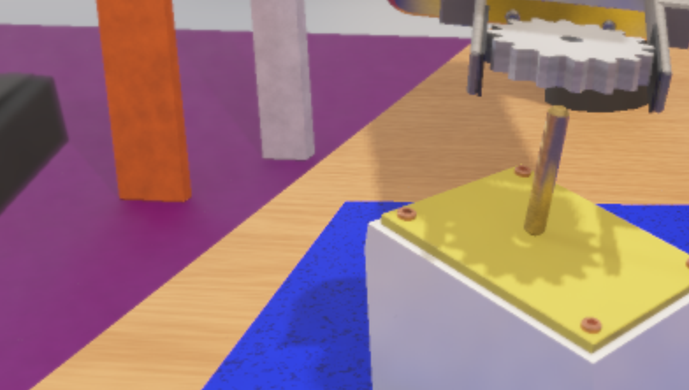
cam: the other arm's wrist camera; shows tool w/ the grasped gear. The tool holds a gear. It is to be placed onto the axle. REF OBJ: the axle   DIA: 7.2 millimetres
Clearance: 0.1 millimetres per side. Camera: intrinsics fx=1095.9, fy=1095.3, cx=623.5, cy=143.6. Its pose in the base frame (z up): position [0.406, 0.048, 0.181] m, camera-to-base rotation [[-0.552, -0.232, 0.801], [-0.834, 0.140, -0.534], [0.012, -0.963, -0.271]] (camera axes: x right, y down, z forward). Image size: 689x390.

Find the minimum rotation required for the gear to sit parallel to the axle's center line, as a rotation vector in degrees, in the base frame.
[1, -7, 0]
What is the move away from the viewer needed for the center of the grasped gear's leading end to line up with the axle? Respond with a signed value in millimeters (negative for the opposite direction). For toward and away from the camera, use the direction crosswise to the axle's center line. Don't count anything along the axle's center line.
+0.1
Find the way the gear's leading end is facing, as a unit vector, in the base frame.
[0.10, 0.07, -0.99]
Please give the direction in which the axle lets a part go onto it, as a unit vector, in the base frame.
[0.23, 0.09, -0.97]
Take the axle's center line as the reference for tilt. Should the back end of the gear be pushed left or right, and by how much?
Right, 5°
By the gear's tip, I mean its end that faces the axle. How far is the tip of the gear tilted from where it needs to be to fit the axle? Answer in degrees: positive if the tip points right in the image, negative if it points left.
+5°
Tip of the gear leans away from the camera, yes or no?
No
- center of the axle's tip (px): [559, 107]
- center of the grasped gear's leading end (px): [568, 68]
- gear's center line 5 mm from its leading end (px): [570, 53]
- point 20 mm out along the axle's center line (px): [572, 48]
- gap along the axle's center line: 13.2 mm
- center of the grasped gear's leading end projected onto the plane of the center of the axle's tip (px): [559, 108]
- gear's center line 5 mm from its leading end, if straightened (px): [571, 53]
